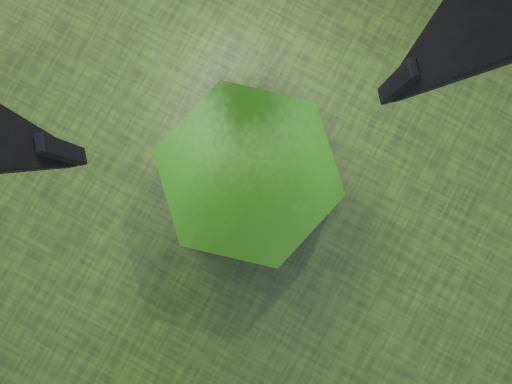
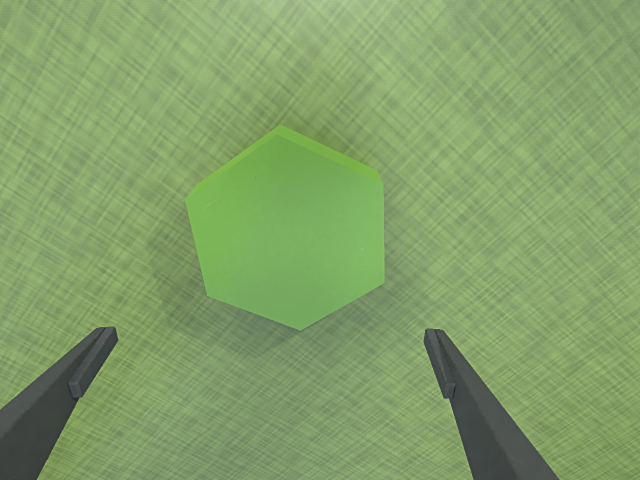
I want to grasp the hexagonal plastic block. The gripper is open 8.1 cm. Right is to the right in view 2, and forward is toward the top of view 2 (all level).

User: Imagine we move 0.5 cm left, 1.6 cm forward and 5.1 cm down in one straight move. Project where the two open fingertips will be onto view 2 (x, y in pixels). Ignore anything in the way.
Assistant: (154, 203) and (382, 206)

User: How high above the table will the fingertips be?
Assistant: 3.3 cm

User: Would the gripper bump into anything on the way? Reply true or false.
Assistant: false
